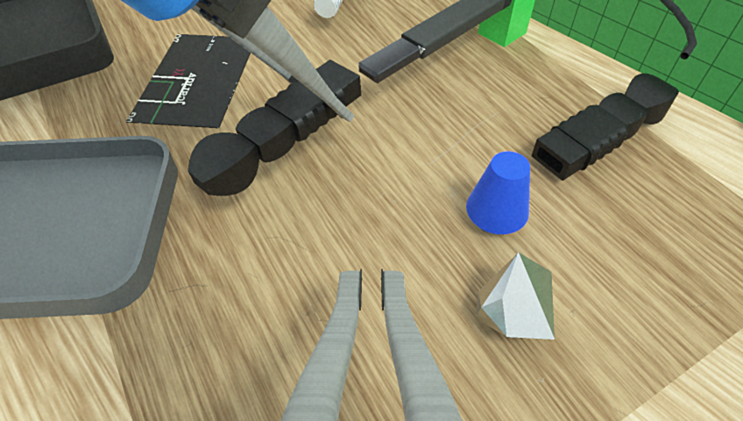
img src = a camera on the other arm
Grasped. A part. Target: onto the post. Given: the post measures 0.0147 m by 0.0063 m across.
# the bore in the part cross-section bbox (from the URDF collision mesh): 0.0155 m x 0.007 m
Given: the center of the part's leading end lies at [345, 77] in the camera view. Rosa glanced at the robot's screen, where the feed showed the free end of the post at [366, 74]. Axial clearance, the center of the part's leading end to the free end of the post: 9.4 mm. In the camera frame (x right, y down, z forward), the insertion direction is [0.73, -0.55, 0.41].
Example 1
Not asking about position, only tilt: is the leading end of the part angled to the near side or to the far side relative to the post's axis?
Far side

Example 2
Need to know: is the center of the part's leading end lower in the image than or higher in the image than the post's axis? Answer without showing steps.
Higher

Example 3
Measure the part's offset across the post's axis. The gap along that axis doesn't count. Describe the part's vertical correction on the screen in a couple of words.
Move it down

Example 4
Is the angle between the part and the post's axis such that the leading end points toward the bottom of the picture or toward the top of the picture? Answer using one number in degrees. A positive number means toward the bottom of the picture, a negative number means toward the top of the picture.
-4

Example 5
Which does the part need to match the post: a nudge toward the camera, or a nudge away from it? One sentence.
It needs a nudge toward the camera.

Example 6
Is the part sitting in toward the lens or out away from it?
out

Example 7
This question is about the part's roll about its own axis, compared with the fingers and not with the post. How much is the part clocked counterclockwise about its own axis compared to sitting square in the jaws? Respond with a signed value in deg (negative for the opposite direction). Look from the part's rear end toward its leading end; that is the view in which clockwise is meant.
-6
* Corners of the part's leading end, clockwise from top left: [329, 58], [360, 75], [362, 96], [332, 79]
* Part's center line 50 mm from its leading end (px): [271, 130]
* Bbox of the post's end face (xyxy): [358, 66, 374, 81]
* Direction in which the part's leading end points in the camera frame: [0.67, -0.61, 0.43]
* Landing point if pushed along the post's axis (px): [359, 69]
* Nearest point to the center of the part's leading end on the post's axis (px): [352, 82]
